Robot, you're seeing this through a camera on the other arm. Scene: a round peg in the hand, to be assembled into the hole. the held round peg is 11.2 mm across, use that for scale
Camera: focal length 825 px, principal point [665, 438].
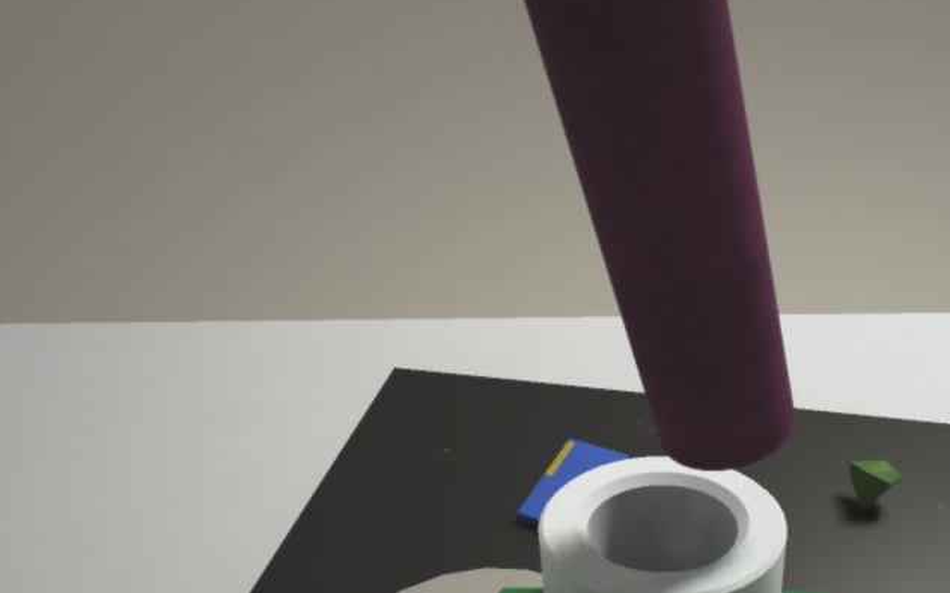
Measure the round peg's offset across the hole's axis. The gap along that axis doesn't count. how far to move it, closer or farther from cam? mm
closer, 0.9 mm

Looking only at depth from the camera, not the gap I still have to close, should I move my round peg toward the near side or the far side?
Toward the near side.

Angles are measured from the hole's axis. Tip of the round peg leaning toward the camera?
No

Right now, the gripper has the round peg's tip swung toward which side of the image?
Right

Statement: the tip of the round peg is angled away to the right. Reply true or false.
true
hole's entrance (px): [662, 517]
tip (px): [726, 423]
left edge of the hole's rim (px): [587, 515]
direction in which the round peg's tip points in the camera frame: [0.22, 0.74, 0.63]
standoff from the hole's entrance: 8.9 mm
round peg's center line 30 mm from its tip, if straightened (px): [745, 9]
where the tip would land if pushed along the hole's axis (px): [721, 512]
